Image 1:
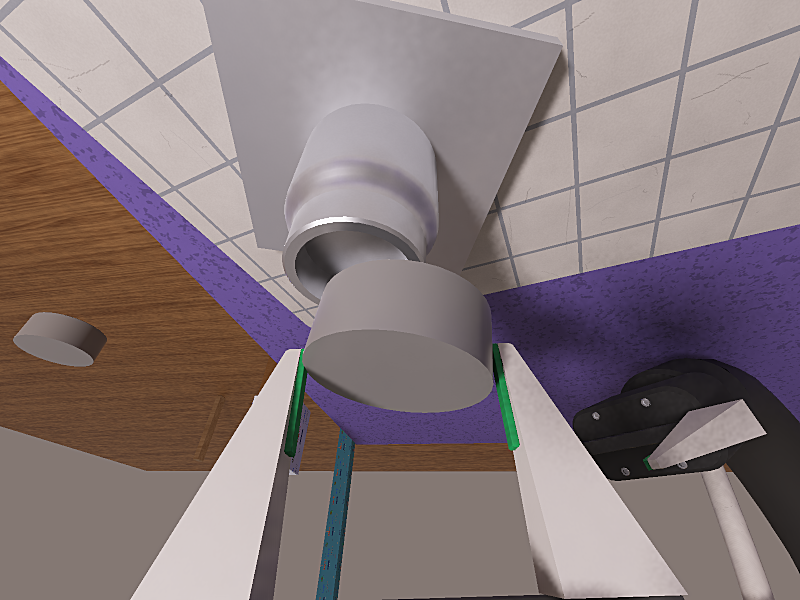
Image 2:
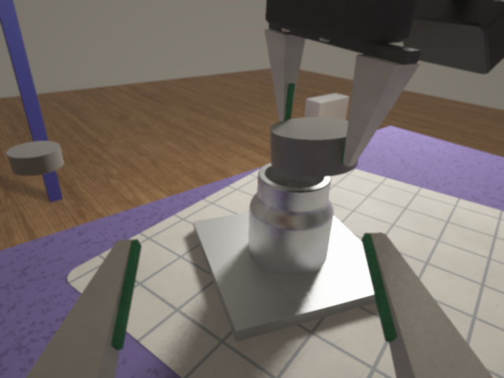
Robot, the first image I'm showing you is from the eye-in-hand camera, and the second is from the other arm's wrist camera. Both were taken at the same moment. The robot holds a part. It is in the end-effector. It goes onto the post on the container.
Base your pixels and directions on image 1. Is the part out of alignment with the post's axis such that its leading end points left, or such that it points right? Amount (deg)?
5° right
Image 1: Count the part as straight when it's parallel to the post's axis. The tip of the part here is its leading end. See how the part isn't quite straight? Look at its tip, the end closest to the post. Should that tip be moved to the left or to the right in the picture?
Left
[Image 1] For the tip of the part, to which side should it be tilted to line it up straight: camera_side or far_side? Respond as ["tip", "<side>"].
["tip", "far_side"]
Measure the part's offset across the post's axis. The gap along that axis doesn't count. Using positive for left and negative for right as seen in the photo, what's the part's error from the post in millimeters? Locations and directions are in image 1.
-19.6 mm
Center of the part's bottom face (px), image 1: [405, 316]
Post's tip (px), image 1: [354, 275]
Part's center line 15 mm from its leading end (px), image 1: [399, 355]
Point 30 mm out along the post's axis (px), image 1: [343, 344]
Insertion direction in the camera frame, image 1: [0.04, -0.79, 0.61]
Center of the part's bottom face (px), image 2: [313, 161]
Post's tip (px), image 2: [294, 174]
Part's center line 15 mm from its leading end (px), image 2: [314, 139]
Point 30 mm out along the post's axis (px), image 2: [297, 135]
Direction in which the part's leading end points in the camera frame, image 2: [0.04, 0.91, 0.40]
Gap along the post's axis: 17.9 mm
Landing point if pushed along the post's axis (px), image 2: [310, 185]
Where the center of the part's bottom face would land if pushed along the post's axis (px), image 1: [406, 277]
